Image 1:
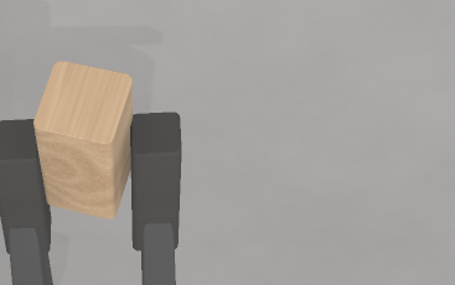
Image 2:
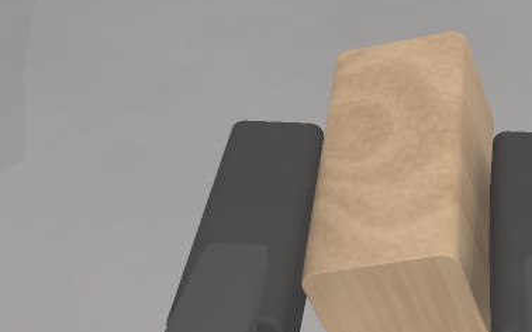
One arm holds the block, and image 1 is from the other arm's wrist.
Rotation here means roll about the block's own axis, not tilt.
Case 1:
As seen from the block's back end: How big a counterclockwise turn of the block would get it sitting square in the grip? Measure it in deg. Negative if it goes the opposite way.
-17

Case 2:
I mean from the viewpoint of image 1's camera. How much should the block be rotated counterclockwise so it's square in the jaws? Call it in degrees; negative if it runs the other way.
17

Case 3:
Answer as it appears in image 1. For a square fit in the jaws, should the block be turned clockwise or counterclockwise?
counterclockwise

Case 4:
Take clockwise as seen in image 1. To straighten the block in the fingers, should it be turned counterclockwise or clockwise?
counterclockwise
